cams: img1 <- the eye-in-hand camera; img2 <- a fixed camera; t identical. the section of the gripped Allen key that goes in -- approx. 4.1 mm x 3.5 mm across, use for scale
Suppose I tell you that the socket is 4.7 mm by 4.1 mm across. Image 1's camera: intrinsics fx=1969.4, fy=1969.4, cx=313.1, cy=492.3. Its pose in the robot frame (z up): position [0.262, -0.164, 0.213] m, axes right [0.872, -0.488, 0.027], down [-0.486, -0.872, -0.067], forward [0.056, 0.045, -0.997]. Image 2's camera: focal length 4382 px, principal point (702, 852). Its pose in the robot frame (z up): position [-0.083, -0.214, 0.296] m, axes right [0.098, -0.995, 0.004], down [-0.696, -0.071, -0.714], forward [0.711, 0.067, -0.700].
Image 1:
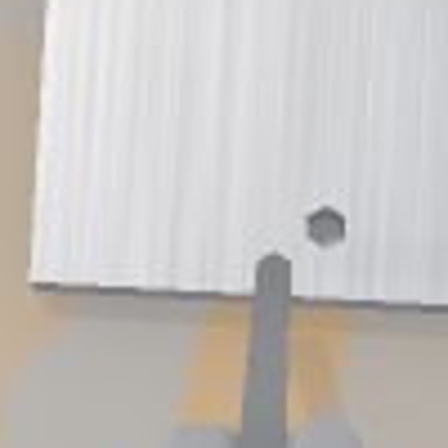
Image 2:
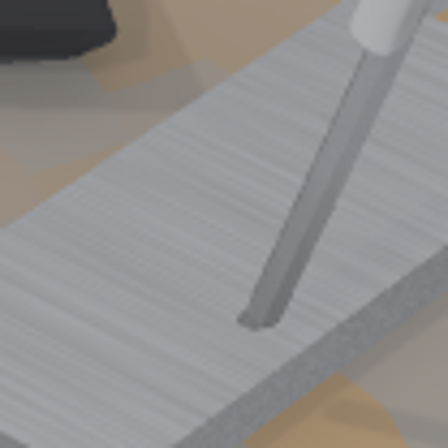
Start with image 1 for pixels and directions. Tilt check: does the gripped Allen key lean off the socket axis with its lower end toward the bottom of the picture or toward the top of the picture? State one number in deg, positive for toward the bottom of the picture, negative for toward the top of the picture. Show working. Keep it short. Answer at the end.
Lower end at (274, 270)
50 mm back along its center line: (262, 437)
If it were straight, that would be at (278, 154)
The difference has a component of 273.3 px toward the bottom of the picture
At about 12.69 px/mm, that's 273.3 / 12.69 = 21.5 mm
Its tail end leans asin(21.5 / 50) = 25° that way, so its lower end points toward the top of the picture
Answer: -25

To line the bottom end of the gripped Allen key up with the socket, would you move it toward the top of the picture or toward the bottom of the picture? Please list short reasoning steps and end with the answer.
Lower end at (274, 270), socket at (326, 227)
Gap along the axis ≈ 6.8 mm
Pushed straight in, it lands at (274, 281)
Its miss has a component of 54.5 px toward the bottom of the picture
Scale that way ≈ 9.32 px/mm
Offset = 54.5 / 9.32 = 5.8 mm
Answer: Up

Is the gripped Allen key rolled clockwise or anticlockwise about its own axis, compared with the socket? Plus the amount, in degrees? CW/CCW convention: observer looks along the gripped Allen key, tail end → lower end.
Can't tell exactly from this view: somewhere between 7° clockwise and 21° anticlockwise. A closer look or another angle would help.

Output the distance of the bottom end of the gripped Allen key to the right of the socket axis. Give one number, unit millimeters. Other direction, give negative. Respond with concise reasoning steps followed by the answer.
Lower end at (274, 270), socket at (326, 227)
Gap along the axis ≈ 6.8 mm
Pushed straight in, it lands at (274, 281)
Its miss has a component of 52.1 px to the left
Scale that way ≈ 9.42 px/mm
Offset = 52.1 / 9.42 = 5.5 mm
Answer: -5.5

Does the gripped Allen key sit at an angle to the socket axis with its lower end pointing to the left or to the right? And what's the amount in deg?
Right, 1°

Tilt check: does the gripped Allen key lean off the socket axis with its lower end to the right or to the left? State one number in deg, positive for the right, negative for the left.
1

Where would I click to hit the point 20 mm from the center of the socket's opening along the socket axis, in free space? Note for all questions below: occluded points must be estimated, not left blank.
(333, 185)

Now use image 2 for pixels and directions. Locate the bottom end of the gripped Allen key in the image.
(263, 312)

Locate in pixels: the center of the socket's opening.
(258, 318)

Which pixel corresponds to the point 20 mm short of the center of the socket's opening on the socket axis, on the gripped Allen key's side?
(245, 165)

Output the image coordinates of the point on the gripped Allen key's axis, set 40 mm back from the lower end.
(370, 84)

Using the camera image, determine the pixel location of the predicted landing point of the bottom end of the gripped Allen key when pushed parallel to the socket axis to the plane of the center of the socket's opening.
(268, 363)

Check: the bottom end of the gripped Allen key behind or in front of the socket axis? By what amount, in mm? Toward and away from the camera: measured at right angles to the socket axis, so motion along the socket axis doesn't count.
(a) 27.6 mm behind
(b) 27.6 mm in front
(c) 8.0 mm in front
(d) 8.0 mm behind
c

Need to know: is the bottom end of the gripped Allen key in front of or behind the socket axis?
In front
